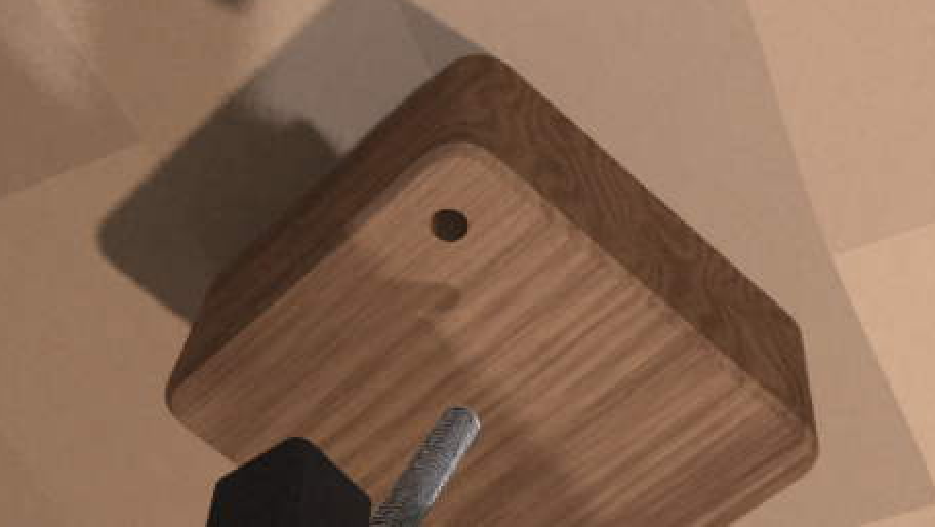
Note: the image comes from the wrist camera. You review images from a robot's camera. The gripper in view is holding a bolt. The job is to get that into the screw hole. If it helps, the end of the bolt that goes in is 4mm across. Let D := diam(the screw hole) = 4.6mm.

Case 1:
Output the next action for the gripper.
Tilt the bolt's rear end 14 deg right and 9 deg away from the camera, pivoting on its tip. Move the bolt 5.2 mm left and 4.0 mm toward the camera. Then push it straight in.
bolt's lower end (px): (461, 421)
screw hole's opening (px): (449, 225)
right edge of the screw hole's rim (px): (468, 228)
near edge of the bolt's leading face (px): (465, 405)
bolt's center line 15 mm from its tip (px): (407, 503)
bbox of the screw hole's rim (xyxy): [429, 208, 468, 241]
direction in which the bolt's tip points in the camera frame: [0.30, -0.21, 0.93]
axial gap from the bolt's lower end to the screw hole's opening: 27.3 mm
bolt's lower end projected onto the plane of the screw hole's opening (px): (487, 261)
